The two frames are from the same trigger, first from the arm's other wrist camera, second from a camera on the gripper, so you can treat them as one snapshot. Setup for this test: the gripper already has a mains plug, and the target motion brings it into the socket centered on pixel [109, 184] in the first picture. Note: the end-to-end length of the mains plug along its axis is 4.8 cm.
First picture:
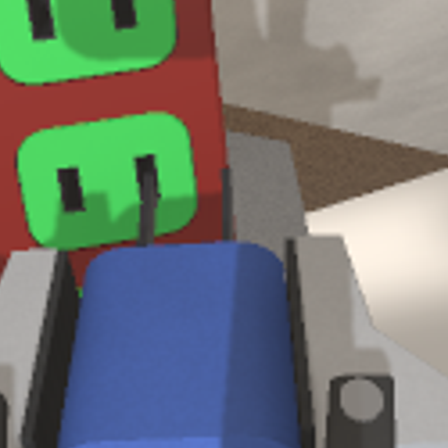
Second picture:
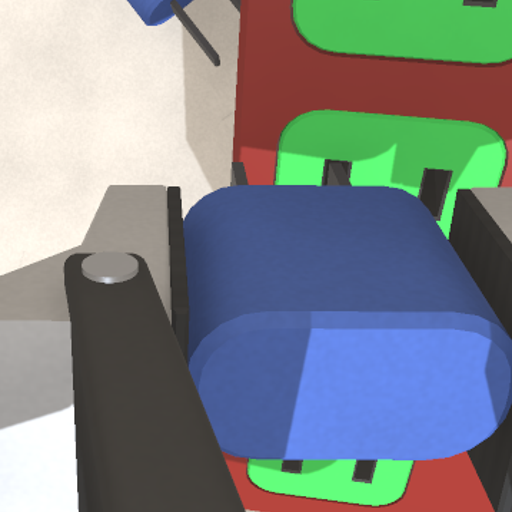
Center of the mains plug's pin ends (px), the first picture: x=188, y=183
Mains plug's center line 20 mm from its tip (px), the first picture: x=185, y=283
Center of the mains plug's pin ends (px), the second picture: x=284, y=184
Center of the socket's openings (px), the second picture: x=383, y=190
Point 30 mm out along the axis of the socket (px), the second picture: x=383, y=358
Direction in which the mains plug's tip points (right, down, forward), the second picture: [0.00, -0.49, 0.87]
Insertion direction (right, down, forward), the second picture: [0.17, -0.70, 0.70]
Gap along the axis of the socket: 2.0 mm
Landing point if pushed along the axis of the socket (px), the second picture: x=285, y=174
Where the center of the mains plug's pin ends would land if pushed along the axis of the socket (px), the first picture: x=187, y=177
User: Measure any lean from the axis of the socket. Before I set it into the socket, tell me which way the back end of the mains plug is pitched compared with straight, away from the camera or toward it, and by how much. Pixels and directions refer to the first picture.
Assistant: Away from the camera by 15°
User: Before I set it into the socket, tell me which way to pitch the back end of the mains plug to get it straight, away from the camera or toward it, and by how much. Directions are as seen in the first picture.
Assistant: Toward the camera by 15°
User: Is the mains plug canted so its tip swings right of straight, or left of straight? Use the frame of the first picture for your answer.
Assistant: Right
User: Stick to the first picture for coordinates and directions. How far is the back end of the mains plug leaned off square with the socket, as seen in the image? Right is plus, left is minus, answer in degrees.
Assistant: -10°
